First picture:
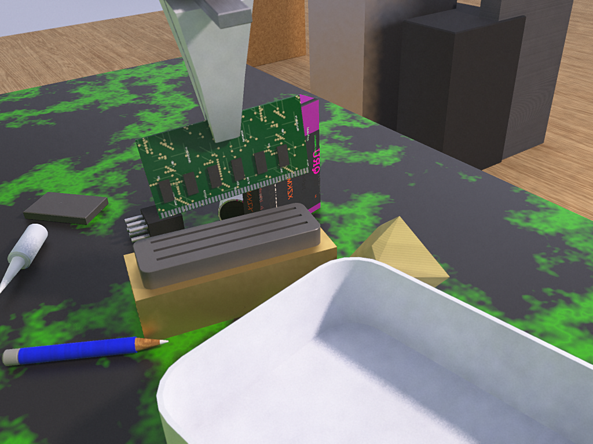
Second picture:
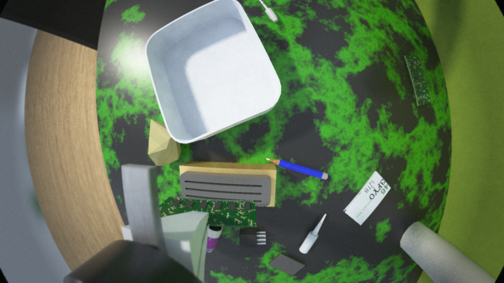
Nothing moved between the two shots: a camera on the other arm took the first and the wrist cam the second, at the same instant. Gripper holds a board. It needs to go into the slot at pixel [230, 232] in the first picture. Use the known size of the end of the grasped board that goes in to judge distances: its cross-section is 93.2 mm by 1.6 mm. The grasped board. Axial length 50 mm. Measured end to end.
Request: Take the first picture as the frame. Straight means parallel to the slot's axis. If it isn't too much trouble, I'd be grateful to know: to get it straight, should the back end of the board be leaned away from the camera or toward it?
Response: Away
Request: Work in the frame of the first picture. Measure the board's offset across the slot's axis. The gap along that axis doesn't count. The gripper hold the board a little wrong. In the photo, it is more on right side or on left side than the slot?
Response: Right side
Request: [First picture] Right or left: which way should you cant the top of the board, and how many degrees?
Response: Right, 5 degrees
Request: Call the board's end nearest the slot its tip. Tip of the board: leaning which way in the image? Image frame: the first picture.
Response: Right
